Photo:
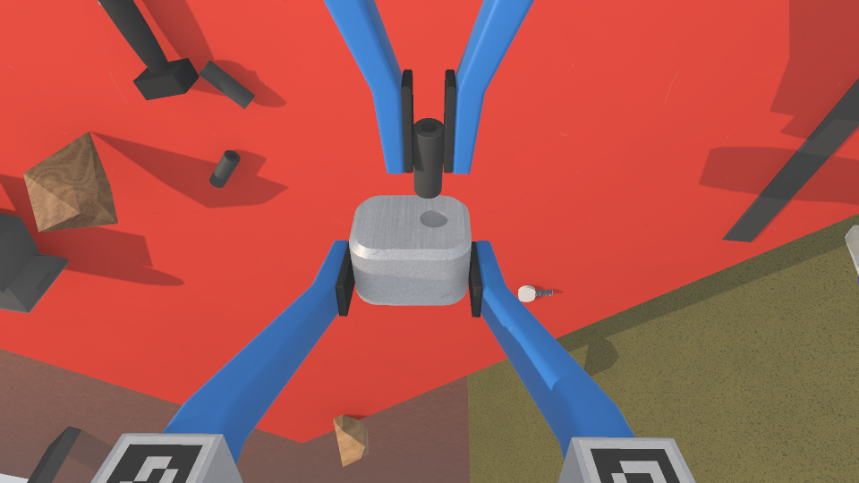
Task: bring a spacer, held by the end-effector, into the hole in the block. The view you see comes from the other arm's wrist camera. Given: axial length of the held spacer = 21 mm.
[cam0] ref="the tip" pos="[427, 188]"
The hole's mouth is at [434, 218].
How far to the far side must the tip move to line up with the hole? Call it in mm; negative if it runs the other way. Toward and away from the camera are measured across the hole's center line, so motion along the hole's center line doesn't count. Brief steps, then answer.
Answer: Tip at [427, 188], hole at [434, 218]
Gap along the axis ≈ 8.0 mm
Pushed straight in, it lands at [427, 211]
Its miss has a component of 7.1 px to the far side
Scale that way ≈ 2.18 px/mm
Offset = 7.1 / 2.18 = 3.3 mm
Answer: -3.3

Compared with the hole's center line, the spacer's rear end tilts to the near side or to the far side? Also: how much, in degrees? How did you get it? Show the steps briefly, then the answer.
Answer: If it were straight, the spacer would be seen about 55° from end-on
It's seen about 44° from end-on
Its rear end leans 55 - 44 = 11° to the near side, so its tip points to the far side
Answer: near side, 11 degrees

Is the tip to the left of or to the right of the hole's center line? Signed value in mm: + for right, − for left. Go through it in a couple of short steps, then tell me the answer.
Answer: Tip at [427, 188], hole at [434, 218]
Gap along the axis ≈ 8.0 mm
Pushed straight in, it lands at [427, 211]
Its miss has a component of 6.1 px left
Scale that way ≈ 3.52 px/mm
Offset = 6.1 / 3.52 = 1.7 mm
Answer: -1.7
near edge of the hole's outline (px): [434, 227]
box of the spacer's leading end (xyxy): [414, 178, 441, 198]
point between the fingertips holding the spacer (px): [428, 162]
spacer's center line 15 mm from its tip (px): [428, 146]
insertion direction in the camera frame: [0.00, 0.75, 0.66]
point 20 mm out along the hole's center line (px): [434, 156]
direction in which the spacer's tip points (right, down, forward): [-0.01, 0.60, 0.80]
